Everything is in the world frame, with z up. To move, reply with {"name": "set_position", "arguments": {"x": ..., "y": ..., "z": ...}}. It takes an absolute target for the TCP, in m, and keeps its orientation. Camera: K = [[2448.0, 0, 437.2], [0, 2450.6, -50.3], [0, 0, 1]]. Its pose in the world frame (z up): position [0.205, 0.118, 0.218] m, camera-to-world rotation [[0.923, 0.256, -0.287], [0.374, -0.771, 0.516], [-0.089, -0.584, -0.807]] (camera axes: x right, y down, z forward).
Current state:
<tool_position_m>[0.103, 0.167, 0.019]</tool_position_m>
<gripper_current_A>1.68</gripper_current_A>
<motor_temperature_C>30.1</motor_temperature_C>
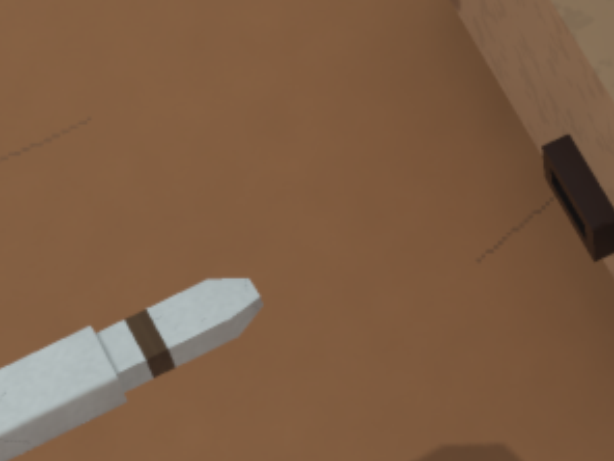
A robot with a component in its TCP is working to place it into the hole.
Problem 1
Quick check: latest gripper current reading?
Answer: 1.68 A
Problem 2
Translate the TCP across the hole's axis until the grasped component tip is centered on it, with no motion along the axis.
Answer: {"name": "set_position", "arguments": {"x": 0.106, "y": 0.164, "z": 0.017}}
